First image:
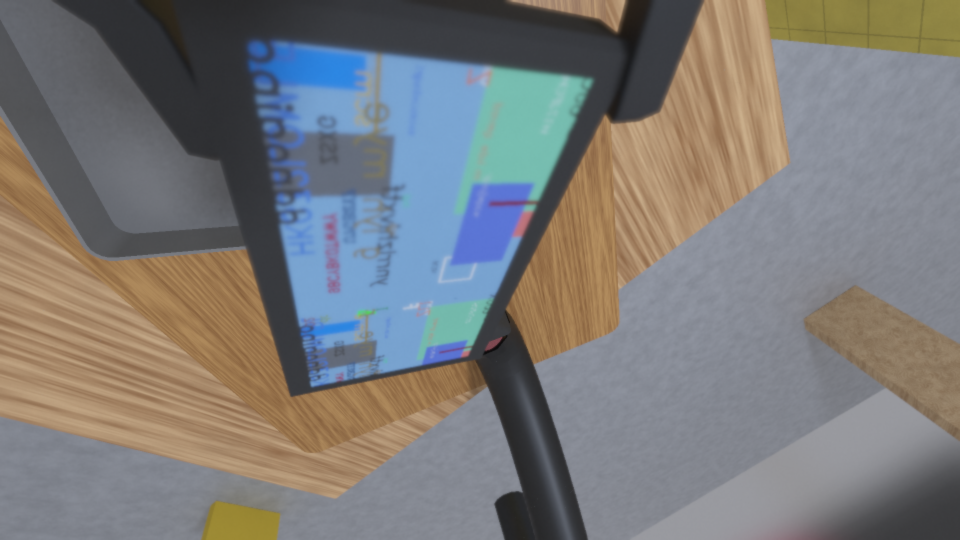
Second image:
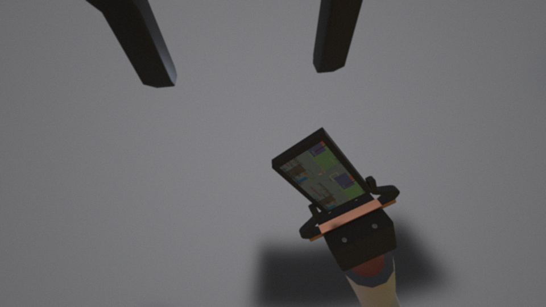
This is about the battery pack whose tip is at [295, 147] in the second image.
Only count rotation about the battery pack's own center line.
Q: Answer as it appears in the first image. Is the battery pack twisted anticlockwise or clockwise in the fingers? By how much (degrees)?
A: Anticlockwise, 11.0 degrees
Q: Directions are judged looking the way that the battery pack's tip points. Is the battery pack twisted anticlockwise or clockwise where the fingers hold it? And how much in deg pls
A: Anticlockwise, 11.0 degrees
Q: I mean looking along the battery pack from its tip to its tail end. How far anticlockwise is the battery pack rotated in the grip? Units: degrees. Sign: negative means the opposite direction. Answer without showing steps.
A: -11.0
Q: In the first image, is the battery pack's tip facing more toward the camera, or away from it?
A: Away
